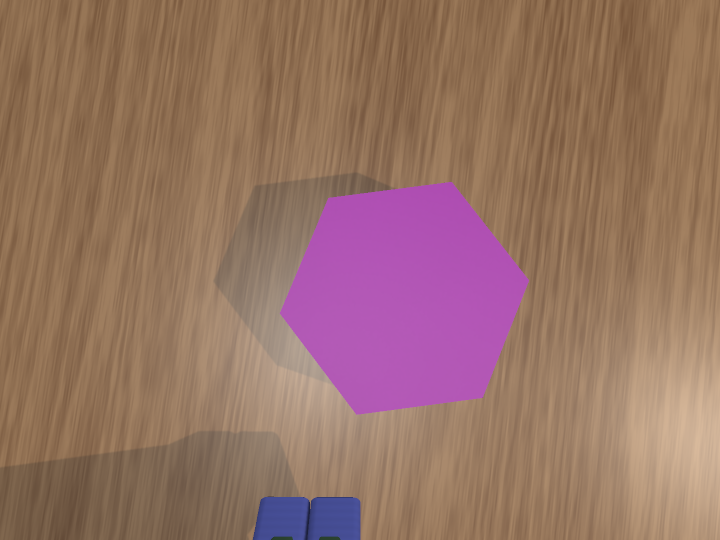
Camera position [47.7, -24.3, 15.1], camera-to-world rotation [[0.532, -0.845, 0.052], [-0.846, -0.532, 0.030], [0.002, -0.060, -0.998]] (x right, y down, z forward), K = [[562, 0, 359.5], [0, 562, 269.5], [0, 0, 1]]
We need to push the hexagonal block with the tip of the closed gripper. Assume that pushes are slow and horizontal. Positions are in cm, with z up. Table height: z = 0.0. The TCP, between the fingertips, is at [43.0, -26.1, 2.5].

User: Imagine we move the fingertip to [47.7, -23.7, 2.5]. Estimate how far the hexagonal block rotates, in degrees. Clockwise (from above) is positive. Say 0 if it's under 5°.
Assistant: 27

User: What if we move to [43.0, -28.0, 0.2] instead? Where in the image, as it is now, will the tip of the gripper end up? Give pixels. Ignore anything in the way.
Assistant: [380, 531]
